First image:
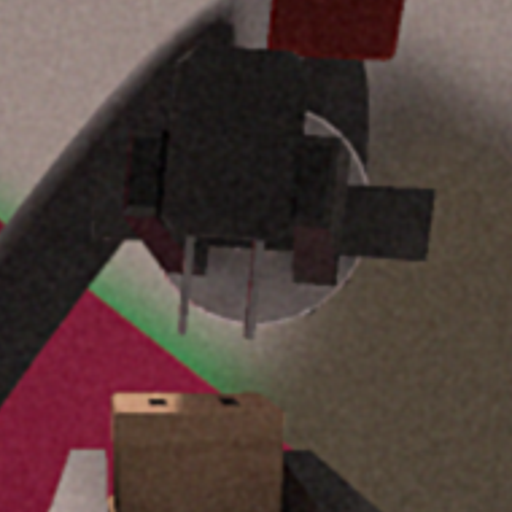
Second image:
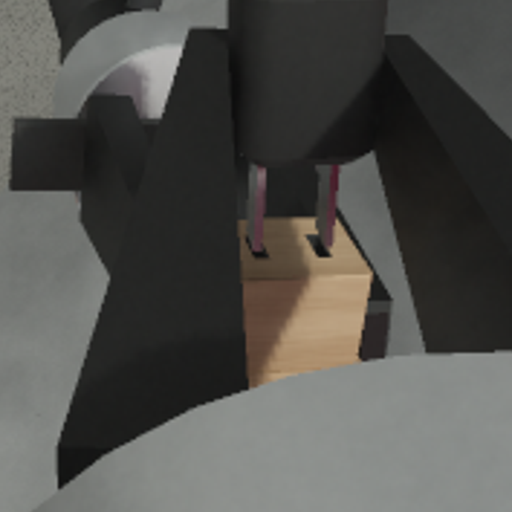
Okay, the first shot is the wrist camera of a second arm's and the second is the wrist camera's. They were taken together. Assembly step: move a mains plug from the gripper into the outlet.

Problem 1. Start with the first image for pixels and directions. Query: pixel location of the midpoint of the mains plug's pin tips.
(214, 336)

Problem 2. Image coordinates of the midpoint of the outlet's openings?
(193, 401)

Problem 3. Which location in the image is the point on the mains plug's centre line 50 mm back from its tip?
(241, 66)

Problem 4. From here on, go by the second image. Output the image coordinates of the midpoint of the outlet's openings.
(287, 246)

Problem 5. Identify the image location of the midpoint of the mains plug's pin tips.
(289, 240)

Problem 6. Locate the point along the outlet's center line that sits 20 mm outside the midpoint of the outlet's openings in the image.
(302, 153)

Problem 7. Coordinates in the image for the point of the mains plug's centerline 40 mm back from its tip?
(303, 28)

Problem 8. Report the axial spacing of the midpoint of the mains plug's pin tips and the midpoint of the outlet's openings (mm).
10 mm

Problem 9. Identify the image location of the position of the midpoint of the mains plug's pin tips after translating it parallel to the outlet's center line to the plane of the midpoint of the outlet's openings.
(281, 290)

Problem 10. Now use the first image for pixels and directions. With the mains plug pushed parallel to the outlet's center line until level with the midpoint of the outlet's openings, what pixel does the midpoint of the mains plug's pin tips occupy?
(214, 389)

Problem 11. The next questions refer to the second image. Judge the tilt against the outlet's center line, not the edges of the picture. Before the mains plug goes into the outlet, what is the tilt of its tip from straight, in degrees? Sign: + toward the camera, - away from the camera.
-2°

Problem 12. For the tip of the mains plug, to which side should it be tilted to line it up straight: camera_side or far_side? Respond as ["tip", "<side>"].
["tip", "camera_side"]

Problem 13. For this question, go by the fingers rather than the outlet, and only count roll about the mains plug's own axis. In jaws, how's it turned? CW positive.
-9°

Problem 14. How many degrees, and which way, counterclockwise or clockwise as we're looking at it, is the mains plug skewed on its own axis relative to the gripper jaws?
9 degrees counterclockwise

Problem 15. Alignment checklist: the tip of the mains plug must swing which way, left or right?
left

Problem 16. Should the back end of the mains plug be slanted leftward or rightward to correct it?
It should be slanted rightward.

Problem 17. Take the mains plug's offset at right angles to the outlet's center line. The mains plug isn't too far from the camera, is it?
No, it isn't.

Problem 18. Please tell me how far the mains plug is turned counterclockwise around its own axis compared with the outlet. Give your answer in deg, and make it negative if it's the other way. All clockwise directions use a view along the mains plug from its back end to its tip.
-4
